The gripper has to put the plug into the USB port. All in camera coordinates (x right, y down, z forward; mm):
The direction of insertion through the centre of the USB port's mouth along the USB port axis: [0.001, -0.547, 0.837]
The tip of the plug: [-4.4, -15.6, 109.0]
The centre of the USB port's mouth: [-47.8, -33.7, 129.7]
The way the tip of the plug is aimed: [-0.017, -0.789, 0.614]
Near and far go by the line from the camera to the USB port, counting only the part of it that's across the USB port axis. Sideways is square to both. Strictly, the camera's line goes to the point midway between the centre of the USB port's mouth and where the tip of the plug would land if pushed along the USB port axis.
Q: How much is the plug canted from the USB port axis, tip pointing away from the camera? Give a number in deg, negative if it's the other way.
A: -16
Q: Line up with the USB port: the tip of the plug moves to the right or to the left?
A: left
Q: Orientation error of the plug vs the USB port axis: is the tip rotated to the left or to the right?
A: left
